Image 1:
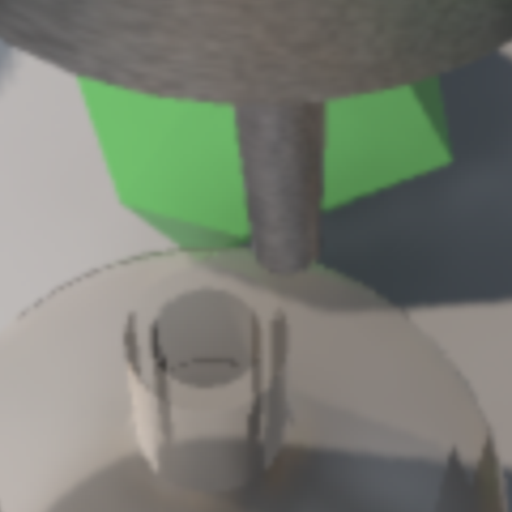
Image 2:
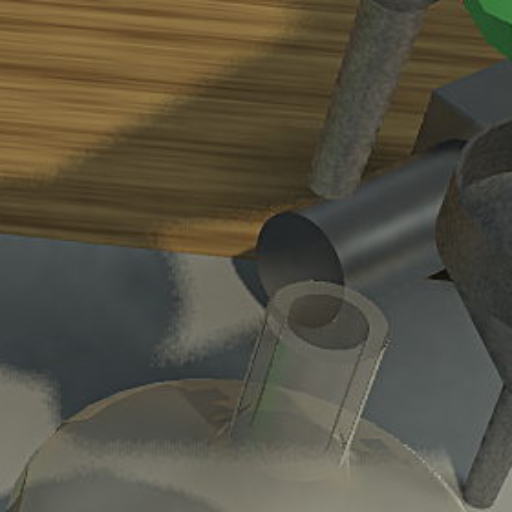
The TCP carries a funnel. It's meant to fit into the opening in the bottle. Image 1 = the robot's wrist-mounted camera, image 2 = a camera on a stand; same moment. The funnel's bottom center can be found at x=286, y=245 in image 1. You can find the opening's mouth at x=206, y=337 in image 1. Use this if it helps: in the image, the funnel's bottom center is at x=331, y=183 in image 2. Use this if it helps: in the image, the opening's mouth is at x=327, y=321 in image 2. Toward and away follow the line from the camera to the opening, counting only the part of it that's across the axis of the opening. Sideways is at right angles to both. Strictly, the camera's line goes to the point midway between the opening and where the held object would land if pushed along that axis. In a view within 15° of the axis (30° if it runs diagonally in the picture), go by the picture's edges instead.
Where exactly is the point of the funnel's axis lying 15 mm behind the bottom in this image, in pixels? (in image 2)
x=372, y=66
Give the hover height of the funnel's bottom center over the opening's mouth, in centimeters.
1.38
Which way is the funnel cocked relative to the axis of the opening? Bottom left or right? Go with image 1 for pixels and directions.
right
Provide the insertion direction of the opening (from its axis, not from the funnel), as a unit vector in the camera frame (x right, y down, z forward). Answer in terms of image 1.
[-0.04, 0.68, 0.73]
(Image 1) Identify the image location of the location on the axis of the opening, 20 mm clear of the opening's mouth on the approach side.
x=201, y=211
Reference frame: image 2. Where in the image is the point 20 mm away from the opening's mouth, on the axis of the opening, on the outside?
x=378, y=171
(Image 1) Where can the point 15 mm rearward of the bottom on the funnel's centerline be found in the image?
x=281, y=133
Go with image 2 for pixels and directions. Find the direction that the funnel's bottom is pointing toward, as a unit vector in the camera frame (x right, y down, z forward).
[-0.08, 0.64, 0.76]
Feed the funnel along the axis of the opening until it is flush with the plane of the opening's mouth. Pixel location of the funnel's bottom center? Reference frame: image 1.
x=283, y=328
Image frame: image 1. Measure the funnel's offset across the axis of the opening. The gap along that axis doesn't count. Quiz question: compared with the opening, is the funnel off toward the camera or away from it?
Away from it
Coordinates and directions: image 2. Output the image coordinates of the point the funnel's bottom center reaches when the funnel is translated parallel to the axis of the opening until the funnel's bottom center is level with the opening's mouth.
x=299, y=284
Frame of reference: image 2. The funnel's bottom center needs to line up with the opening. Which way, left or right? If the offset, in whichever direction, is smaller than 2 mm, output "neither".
right
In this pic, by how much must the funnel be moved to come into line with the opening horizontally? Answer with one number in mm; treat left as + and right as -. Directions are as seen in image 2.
-4.0 mm
